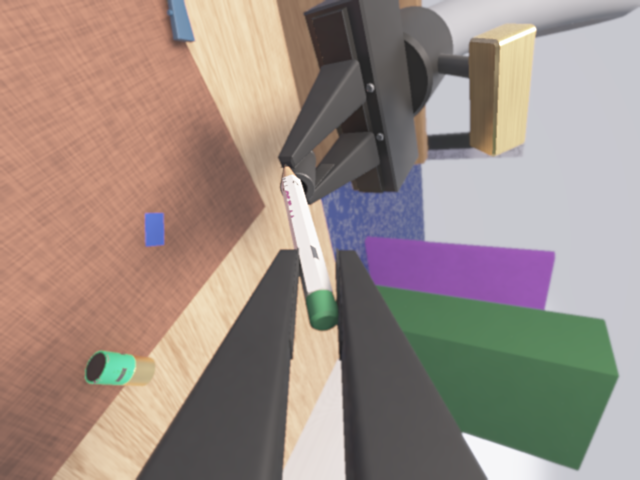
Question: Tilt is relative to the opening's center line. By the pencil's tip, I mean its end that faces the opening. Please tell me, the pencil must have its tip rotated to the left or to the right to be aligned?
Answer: To the right.

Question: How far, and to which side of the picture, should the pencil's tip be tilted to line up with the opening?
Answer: 11.3° to the right

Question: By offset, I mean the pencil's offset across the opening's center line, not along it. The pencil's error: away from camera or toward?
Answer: Toward the camera.

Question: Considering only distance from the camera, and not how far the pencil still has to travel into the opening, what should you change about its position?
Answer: Move it farther from the camera

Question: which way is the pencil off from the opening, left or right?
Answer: left
